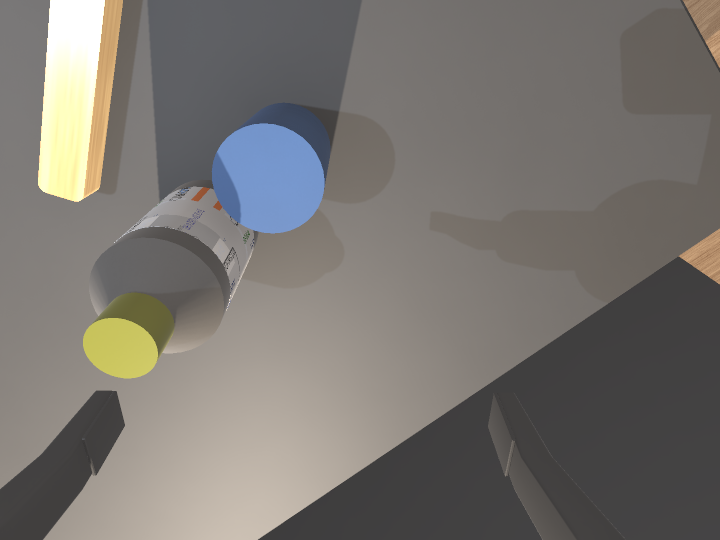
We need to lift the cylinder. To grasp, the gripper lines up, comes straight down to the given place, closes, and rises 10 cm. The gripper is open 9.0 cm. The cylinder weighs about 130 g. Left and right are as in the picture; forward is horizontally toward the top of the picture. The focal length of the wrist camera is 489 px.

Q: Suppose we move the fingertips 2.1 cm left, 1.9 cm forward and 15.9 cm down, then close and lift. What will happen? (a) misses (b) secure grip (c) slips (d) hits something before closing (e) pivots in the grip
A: b
